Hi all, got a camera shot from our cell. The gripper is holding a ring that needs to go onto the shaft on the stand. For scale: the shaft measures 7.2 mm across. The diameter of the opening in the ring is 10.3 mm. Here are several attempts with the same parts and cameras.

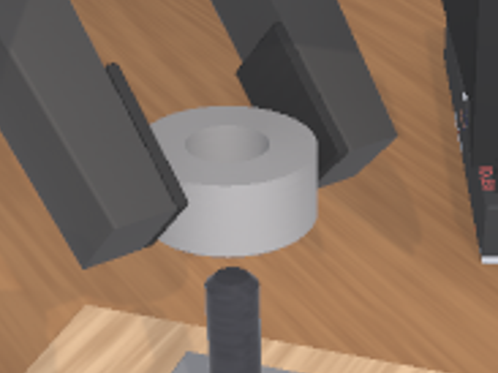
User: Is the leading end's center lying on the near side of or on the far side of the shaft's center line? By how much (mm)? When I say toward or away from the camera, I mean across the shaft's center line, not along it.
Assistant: Near side, 1.4 mm
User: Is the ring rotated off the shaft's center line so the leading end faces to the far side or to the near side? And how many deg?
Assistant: Far side, 0.1°
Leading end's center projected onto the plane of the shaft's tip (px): (232, 281)

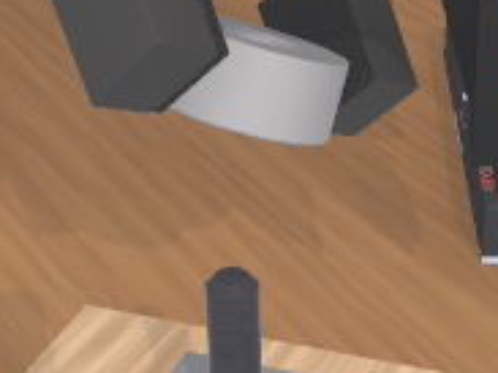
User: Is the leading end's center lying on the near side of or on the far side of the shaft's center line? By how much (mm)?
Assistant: Near side, 2.3 mm
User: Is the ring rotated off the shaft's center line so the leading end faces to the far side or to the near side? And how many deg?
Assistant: Near side, 14.4°
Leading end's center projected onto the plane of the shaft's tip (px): (244, 284)

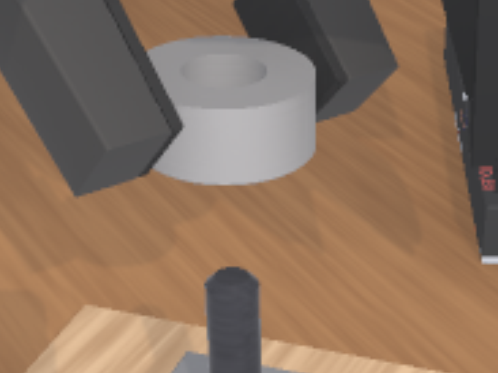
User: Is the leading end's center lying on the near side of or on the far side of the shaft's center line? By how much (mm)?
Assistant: 0.0 mm
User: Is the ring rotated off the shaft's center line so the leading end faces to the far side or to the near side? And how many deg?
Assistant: 0.0°
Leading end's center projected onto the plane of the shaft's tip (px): (231, 275)

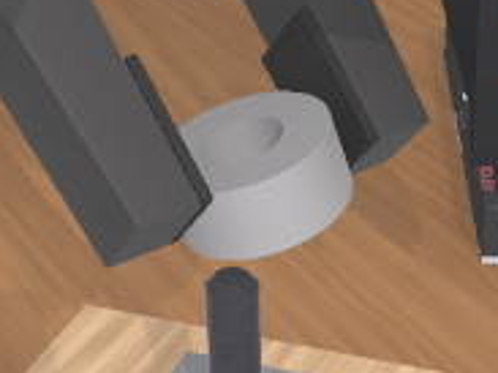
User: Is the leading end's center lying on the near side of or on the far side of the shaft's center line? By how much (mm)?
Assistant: Near side, 5.3 mm
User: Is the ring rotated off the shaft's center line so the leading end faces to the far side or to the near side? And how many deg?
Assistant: Far side, 2.8°
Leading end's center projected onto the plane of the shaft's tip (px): (270, 296)

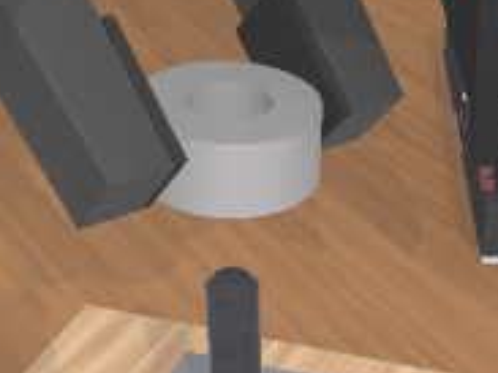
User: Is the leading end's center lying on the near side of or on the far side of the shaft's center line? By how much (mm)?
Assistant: Near side, 3.4 mm
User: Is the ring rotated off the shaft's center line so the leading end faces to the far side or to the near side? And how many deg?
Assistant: Far side, 2.0°
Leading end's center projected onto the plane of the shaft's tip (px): (233, 289)

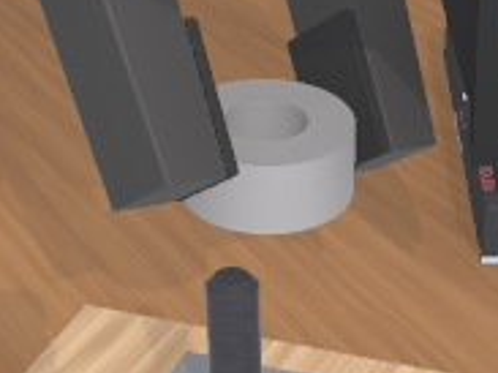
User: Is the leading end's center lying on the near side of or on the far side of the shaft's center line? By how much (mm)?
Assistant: Far side, 0.9 mm
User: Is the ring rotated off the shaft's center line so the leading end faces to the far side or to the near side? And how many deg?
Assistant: Far side, 3.8°
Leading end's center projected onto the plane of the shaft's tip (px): (269, 271)

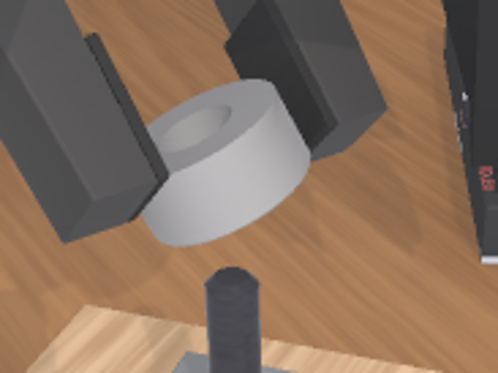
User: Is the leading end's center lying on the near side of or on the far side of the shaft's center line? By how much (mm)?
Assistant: Near side, 1.7 mm
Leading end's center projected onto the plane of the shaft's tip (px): (236, 282)
